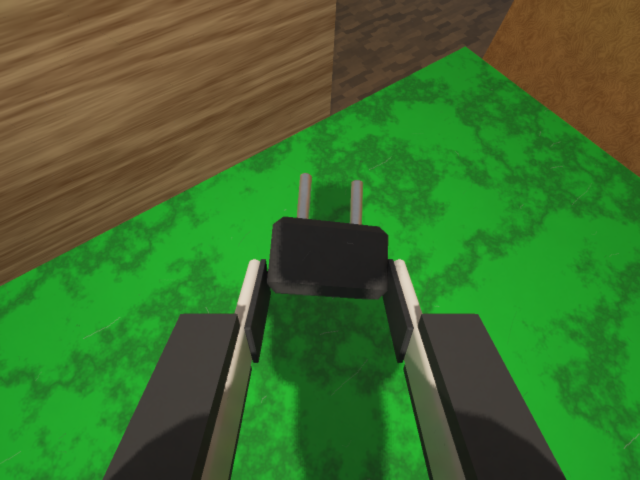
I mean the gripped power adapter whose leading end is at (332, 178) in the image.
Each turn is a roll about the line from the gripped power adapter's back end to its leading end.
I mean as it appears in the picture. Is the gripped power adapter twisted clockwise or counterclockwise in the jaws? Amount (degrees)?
9° clockwise

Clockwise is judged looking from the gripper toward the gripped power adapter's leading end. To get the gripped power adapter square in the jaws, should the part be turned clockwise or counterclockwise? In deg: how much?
9° counterclockwise

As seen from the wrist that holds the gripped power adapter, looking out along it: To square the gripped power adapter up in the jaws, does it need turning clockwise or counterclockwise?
Counterclockwise
